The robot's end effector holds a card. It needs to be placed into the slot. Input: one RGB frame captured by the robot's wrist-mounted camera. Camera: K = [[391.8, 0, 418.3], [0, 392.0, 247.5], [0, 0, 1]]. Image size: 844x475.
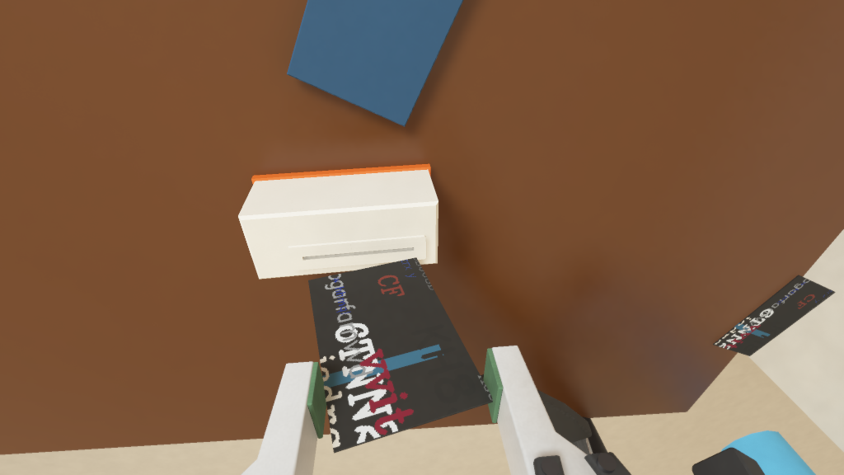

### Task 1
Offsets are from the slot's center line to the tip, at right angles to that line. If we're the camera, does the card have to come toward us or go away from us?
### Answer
toward us

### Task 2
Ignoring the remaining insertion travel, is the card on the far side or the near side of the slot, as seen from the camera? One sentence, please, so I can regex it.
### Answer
It is on the far side.

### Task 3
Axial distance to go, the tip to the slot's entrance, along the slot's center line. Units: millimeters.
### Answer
6 mm

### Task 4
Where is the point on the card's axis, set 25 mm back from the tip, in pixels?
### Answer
x=375, y=302

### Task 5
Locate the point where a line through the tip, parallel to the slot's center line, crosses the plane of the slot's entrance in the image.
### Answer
x=363, y=261

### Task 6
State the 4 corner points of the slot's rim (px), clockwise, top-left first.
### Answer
x=303, y=256, x=413, y=247, x=413, y=250, x=303, y=260

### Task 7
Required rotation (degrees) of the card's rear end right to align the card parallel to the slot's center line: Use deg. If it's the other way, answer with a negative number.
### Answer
-11

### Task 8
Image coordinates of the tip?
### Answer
x=364, y=268

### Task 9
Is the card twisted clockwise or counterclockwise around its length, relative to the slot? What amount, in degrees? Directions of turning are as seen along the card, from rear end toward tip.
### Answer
0°

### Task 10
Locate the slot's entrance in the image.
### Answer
x=359, y=253

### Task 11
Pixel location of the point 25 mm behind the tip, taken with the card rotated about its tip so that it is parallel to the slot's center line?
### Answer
x=364, y=304

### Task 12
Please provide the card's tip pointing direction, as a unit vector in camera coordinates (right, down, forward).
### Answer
[-0.31, -0.54, 0.78]

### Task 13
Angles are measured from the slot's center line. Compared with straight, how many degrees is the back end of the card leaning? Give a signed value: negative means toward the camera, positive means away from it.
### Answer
-2°

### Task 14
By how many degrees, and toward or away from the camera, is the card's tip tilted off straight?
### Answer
2 degrees, away from the camera.

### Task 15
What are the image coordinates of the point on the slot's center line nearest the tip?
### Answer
x=359, y=261

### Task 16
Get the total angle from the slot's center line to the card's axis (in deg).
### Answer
11
